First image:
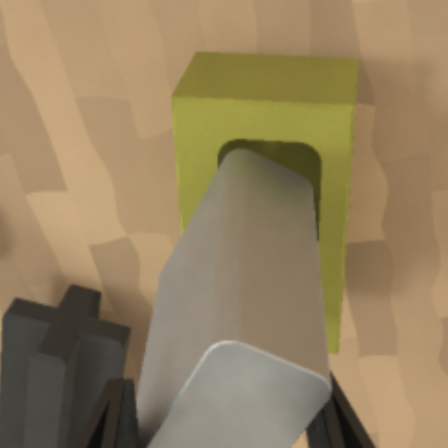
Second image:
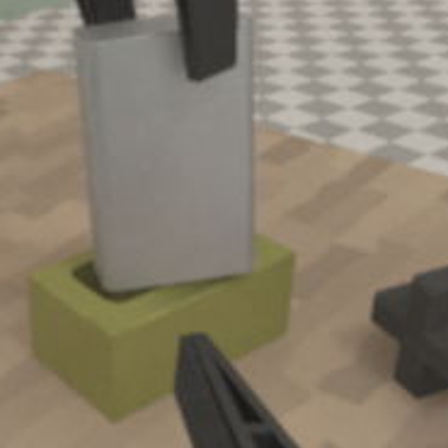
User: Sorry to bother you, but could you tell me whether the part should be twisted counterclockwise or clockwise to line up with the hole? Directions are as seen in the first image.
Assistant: Counterclockwise
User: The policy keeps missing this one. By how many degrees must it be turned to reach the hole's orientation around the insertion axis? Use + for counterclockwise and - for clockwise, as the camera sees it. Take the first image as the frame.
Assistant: 28°
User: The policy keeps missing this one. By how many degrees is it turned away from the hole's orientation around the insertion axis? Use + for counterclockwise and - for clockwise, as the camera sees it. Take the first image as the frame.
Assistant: -28°
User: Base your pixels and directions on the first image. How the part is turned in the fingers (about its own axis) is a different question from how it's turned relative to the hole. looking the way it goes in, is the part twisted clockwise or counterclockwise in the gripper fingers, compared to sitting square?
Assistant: clockwise
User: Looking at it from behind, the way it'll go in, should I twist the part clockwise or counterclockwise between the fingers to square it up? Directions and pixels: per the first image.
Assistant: counterclockwise
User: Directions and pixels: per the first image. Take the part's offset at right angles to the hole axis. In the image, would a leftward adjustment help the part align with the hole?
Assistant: No
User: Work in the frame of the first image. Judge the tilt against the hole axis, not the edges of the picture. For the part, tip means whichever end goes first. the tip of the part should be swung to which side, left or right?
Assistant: right
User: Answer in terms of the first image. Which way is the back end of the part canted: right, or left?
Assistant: It's canted right.
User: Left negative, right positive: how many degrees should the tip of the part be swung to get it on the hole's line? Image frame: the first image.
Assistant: 7°
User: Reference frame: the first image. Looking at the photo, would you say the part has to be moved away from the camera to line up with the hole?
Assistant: No
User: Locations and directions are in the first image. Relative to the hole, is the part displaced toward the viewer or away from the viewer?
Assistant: Away from the viewer
